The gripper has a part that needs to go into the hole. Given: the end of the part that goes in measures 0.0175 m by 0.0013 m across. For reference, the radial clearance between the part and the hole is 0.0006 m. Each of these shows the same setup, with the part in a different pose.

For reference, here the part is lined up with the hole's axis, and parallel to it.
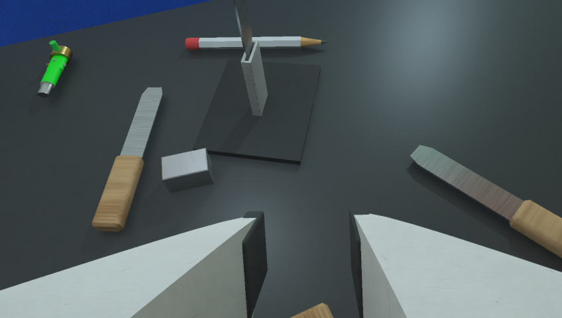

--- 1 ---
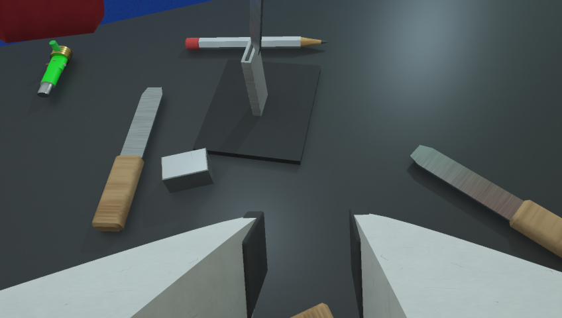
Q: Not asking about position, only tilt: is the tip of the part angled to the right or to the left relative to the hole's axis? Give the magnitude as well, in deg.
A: left, 9 degrees
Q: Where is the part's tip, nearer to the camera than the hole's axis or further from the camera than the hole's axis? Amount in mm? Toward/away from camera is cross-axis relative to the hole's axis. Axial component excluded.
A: nearer, 2.7 mm
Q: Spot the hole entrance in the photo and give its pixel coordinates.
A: (249, 50)

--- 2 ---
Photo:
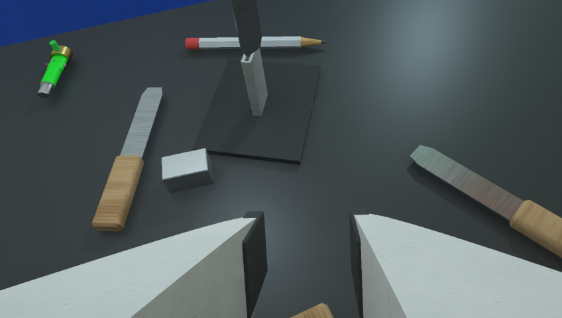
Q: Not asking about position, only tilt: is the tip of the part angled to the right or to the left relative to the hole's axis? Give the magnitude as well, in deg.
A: 0 degrees
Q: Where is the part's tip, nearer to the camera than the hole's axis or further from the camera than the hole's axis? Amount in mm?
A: nearer, 5.1 mm
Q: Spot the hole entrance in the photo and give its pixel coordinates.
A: (249, 50)
